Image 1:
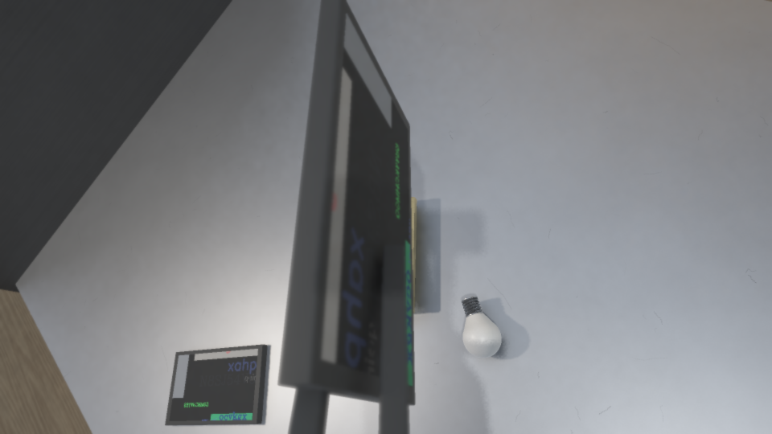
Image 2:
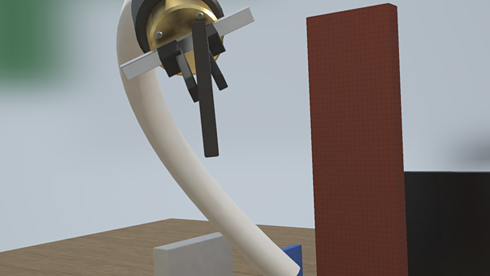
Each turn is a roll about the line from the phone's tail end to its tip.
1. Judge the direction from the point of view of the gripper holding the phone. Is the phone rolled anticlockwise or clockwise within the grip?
Anticlockwise
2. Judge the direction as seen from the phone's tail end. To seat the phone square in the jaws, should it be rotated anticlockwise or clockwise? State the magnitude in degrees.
Clockwise, 20°
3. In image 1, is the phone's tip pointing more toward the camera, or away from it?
Away
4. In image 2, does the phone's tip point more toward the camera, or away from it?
Toward
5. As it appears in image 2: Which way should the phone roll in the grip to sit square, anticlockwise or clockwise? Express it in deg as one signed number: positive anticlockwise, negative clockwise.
20
